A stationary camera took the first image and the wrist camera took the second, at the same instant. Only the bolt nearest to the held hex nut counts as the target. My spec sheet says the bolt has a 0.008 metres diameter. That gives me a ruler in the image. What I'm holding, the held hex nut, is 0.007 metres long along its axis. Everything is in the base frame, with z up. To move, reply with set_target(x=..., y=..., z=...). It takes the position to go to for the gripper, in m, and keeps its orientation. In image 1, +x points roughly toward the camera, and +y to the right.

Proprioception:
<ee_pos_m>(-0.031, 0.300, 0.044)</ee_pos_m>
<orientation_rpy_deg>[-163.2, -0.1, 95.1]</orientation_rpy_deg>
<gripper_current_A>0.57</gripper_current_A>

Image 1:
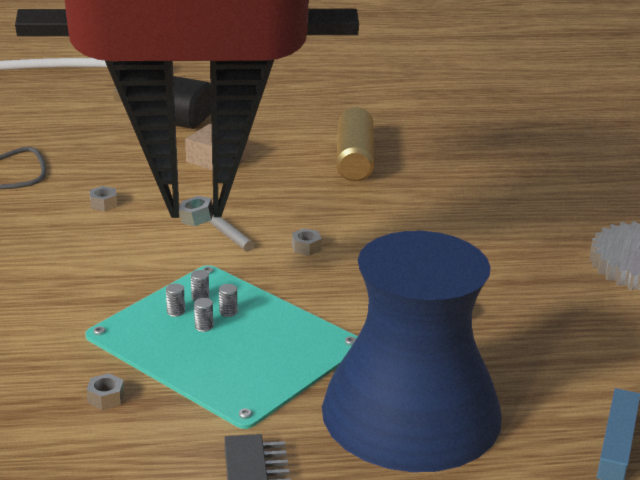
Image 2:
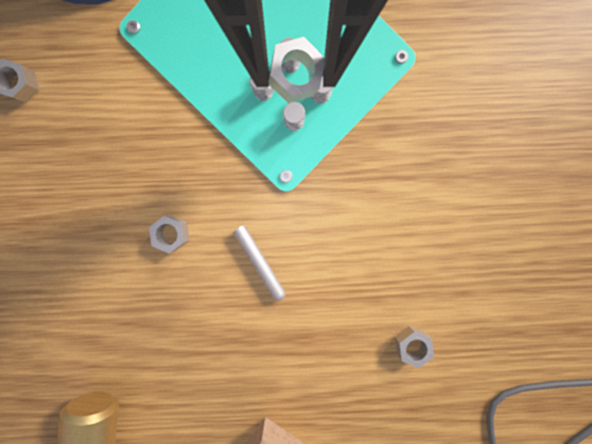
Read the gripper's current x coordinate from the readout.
-0.031 m
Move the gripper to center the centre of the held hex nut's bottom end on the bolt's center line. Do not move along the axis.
set_target(x=-0.032, y=0.300, z=0.044)
